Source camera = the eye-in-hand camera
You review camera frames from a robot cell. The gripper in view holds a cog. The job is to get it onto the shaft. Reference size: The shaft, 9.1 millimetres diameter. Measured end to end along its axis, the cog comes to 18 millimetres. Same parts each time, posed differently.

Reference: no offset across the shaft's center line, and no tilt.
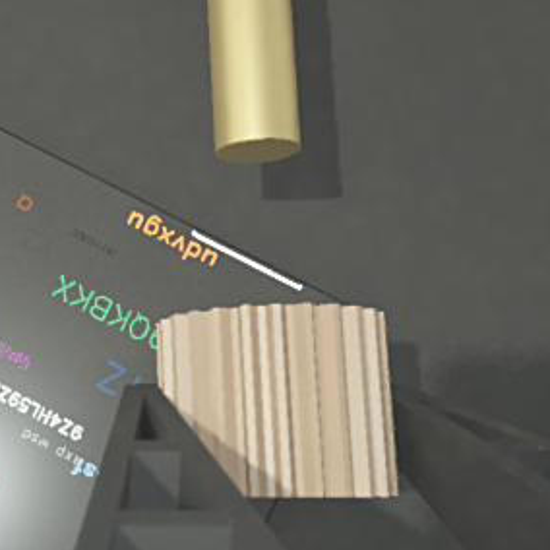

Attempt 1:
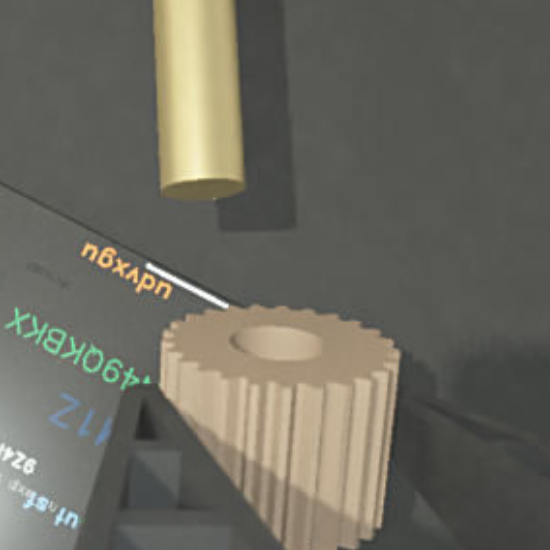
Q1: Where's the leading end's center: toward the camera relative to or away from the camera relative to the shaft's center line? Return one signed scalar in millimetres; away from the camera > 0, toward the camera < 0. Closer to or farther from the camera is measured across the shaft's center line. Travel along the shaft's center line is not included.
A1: -2.7
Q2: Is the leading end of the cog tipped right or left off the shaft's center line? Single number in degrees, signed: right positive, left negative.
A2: 6
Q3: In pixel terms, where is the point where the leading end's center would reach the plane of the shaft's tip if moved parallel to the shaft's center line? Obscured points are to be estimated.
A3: (267, 177)

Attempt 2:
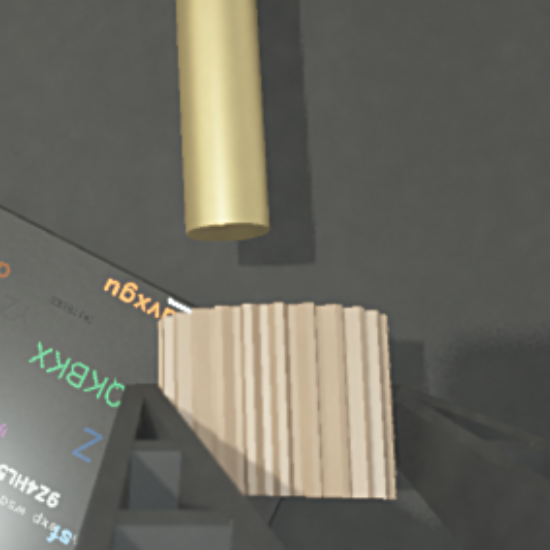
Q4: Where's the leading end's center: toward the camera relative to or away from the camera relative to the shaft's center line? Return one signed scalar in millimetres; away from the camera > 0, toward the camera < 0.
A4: -2.4
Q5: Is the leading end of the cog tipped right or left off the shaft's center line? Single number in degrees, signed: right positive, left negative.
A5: 1
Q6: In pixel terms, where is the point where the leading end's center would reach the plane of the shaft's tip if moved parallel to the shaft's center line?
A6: (263, 225)
